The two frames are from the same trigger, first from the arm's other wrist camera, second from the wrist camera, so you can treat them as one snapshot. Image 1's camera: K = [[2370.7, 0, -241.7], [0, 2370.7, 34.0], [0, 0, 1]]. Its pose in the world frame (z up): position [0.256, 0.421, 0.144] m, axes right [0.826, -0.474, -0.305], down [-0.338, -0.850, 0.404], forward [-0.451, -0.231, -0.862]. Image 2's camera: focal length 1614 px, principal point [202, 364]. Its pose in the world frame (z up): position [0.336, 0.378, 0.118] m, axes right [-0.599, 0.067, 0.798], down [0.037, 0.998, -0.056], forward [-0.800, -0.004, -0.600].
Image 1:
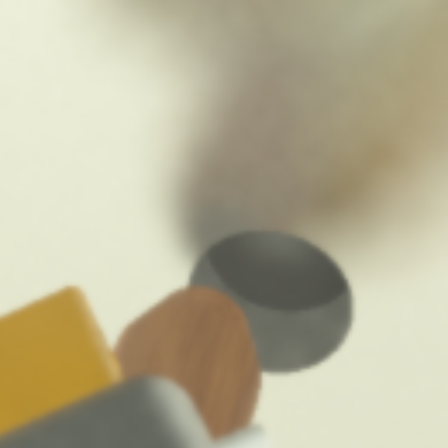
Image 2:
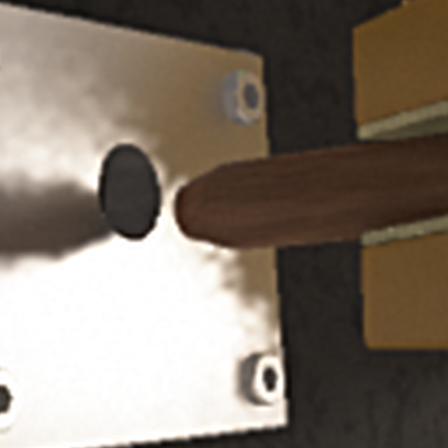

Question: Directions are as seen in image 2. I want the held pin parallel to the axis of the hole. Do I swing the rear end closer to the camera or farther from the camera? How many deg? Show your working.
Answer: If it were straight, the held pin would be seen about 53° from end-on
It's seen about 54° from end-on
Its rear end leans 54 - 53 = 1° farther from the camera, so its tip points closer to the camera
Answer: closer, 1 deg

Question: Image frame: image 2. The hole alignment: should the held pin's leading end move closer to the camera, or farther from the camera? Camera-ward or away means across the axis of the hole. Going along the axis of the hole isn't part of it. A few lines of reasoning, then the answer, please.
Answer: Image 2: tip at [189, 211], hole at [130, 193]
Image 1: tip at [201, 327], hole at [269, 302]
Let g be the gap along the axis, d the offset away from image 2's camera, and s the offset downward in image 2
s ≈ 2.6 mm
In image 2 it looks 5.4 mm out along the axis: 0.78 g + 0.63 d - 0.01 s = 5.4
In image 1 it looks -3.5 mm across the axis (right is positive): -0.72 d - 0.69 s = -3.5
Solving: g = 5.0 mm, d = 2.4 mm
Answer: closer

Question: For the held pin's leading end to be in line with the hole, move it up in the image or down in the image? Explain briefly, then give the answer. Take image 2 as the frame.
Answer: Tip at [189, 211], hole at [130, 193]
Gap along the axis ≈ 5.1 mm
Pushed straight in, it lands at [148, 217]
Its miss has a component of 26.7 px down in the image
Scale that way ≈ 10.17 px/mm
Offset = 26.7 / 10.17 = 2.6 mm
Answer: up

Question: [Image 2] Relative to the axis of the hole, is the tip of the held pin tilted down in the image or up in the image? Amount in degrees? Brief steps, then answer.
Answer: Tip at [189, 211]
20 mm back along its center line: [368, 190]
If it were straight, that would be at [365, 186]
The difference has a component of 4.2 px down in the image
At about 11.12 px/mm, that's 4.2 / 11.12 = 0.4 mm
Its rear end leans asin(0.4 / 20) = 1° that way, so its tip points up in the image
Answer: up, 1 deg
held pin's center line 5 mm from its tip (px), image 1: [186, 371]
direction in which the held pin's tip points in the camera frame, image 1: [0.33, -0.40, 0.86]
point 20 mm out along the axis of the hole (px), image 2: [300, 166]
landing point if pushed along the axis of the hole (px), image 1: [213, 283]

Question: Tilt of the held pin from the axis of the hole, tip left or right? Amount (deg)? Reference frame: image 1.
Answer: right, 1 deg
